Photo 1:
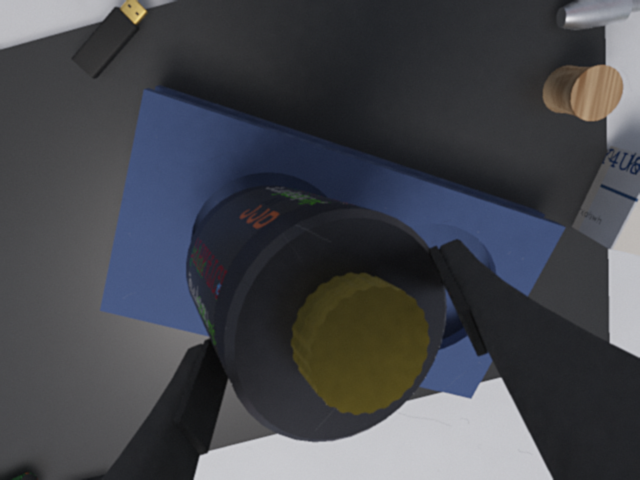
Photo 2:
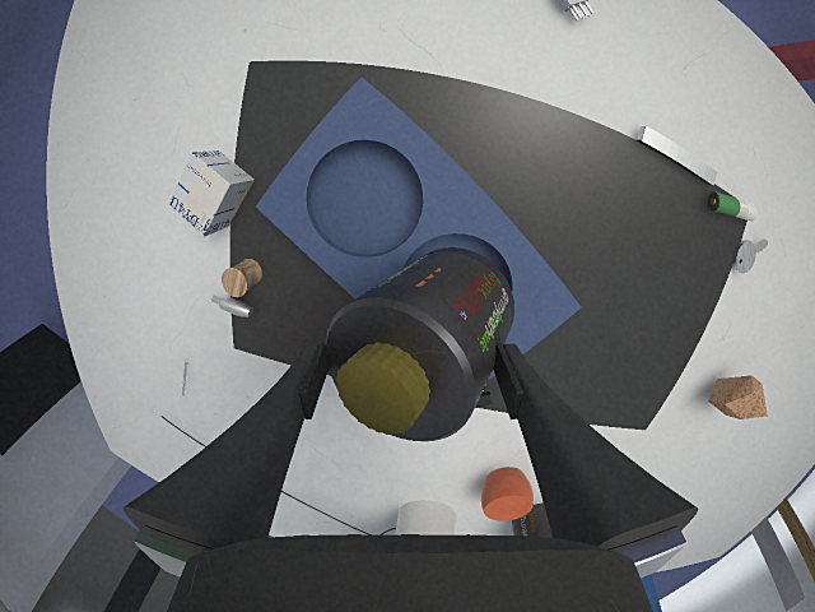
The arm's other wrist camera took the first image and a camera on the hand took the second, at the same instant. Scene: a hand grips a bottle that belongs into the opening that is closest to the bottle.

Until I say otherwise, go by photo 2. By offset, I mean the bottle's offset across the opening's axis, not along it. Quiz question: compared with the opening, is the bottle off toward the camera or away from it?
Away from it
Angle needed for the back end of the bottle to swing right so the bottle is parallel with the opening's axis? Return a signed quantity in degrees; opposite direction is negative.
21
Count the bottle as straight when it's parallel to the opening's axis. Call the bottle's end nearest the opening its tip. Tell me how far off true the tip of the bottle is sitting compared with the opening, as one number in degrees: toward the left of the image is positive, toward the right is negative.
-21°
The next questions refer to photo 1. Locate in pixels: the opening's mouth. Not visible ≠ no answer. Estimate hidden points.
[270, 248]
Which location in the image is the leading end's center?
[266, 264]
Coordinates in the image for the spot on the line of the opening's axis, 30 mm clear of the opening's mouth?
[268, 279]
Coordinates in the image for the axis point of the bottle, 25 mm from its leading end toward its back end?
[287, 280]
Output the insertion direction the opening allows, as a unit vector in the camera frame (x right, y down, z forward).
[-0.07, -0.37, 0.93]
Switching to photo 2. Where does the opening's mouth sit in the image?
[456, 289]
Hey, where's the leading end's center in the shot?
[457, 303]
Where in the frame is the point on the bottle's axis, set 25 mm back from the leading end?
[440, 323]
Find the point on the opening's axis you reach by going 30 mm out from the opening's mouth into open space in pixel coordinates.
[457, 311]
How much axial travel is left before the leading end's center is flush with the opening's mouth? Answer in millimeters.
17.6 mm
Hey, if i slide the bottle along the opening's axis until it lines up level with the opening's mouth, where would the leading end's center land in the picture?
[456, 291]
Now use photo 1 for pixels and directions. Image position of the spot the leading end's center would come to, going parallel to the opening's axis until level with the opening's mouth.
[268, 247]
